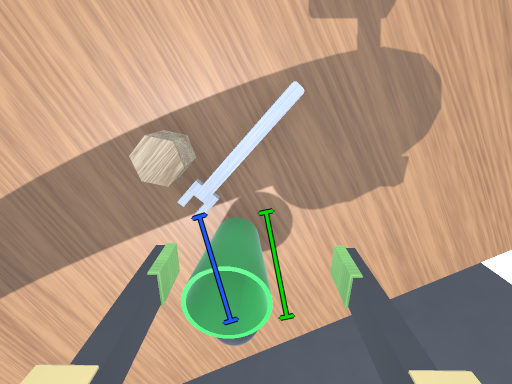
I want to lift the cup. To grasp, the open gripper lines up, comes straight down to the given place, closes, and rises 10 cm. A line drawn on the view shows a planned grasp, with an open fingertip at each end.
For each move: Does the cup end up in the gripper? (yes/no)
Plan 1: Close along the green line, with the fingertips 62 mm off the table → no
